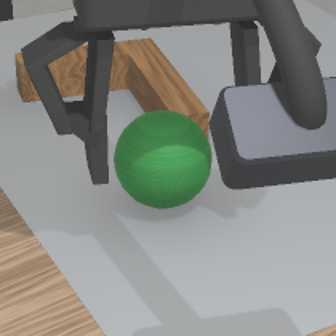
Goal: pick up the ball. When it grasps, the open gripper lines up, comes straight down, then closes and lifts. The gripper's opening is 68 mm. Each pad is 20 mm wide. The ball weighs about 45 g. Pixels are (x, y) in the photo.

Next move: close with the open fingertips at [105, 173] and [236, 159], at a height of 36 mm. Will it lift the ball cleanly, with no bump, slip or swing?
No
